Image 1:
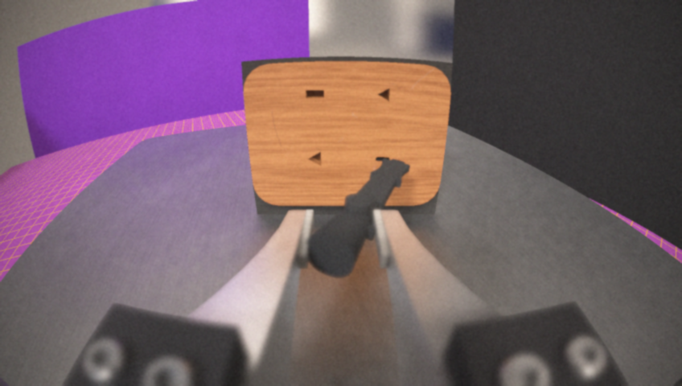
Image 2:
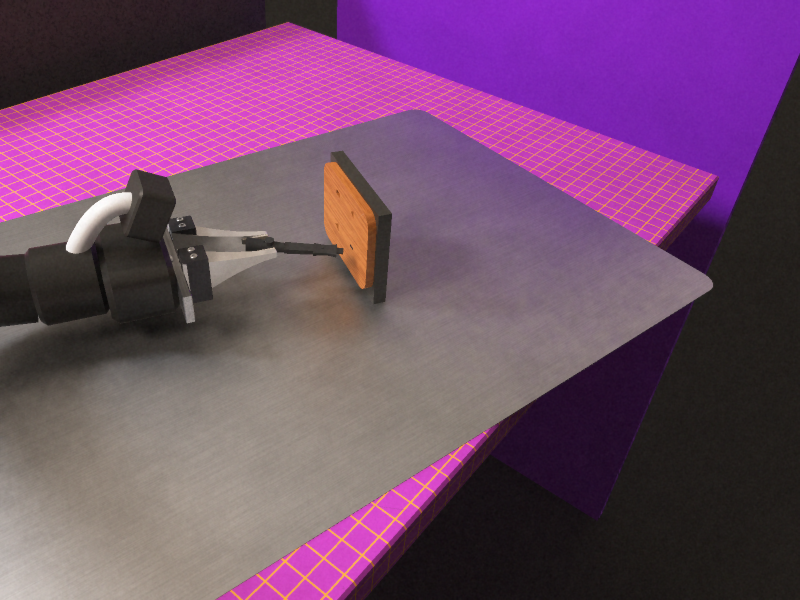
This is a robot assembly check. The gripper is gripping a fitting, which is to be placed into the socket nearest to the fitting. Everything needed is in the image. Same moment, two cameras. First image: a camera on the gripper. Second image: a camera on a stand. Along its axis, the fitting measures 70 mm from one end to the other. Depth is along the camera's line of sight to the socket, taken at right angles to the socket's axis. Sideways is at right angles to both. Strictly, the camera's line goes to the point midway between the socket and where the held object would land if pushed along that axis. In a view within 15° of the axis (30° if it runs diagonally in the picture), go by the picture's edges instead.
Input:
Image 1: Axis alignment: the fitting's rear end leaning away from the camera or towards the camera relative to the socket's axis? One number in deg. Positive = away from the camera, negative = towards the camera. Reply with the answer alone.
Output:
-12
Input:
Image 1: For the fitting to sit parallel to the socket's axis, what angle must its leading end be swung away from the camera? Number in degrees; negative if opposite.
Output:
-12
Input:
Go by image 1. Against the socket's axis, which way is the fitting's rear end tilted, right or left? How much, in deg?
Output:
19° left
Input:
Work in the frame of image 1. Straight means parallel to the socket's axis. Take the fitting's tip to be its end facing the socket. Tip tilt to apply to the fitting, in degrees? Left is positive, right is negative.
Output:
+19°
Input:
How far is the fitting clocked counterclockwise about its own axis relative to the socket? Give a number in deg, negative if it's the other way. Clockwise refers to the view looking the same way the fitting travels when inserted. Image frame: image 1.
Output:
-6
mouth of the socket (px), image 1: (382,159)
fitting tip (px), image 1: (398,161)
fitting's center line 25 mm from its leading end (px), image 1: (383,182)
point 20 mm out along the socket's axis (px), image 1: (389,176)
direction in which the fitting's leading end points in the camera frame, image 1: [0.38, -0.39, 0.84]
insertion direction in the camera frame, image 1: [0.00, -0.44, 0.90]
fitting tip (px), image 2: (343,251)
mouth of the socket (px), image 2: (351,247)
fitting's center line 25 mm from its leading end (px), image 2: (309,249)
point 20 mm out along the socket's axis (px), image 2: (326,251)
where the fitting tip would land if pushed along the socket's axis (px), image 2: (354,249)
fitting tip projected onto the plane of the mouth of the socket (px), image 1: (394,155)
